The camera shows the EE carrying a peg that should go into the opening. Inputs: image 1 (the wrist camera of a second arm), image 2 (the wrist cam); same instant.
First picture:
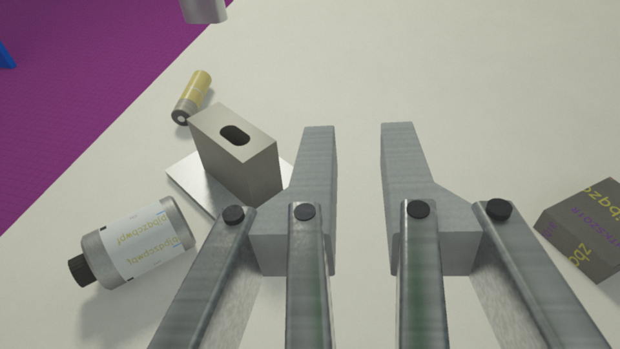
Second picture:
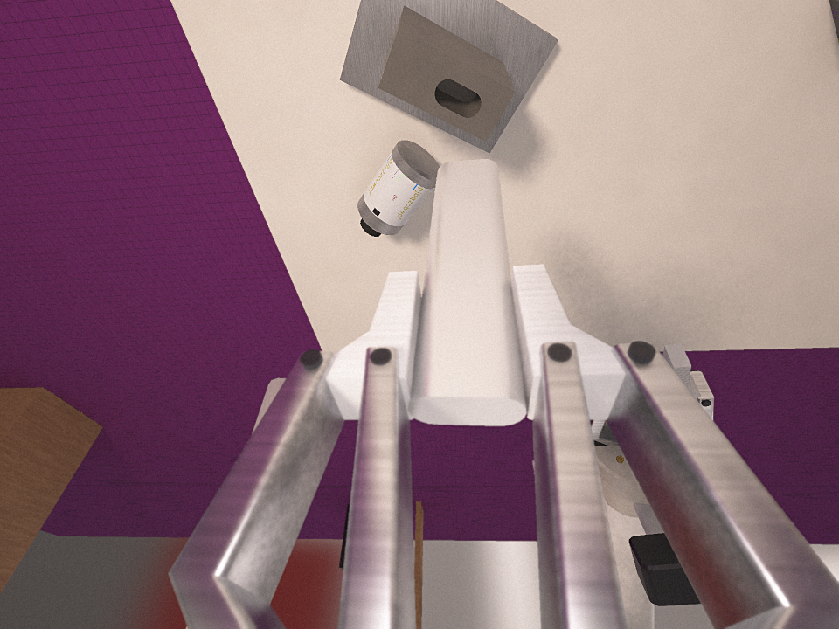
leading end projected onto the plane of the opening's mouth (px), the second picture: (458, 99)
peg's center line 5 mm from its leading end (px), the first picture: (204, 10)

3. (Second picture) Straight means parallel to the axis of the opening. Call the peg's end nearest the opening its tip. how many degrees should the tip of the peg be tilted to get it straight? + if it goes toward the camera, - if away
+2°

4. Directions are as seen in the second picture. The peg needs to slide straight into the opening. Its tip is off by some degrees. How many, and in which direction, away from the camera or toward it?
2 degrees, away from the camera.
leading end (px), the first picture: (206, 19)
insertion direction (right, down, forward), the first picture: [0.04, 0.69, 0.73]
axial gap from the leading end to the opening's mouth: 8.4 cm

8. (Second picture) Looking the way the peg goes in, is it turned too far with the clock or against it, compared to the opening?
Against it
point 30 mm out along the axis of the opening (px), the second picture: (460, 120)
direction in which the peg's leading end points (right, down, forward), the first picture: [0.10, 0.72, 0.69]
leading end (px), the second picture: (467, 174)
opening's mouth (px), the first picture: (234, 135)

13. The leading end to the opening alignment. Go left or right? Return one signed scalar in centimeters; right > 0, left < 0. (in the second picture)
0.0
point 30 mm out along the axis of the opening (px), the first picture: (226, 100)
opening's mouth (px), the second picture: (458, 99)
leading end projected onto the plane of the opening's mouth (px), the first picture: (234, 135)
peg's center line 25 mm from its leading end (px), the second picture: (467, 206)
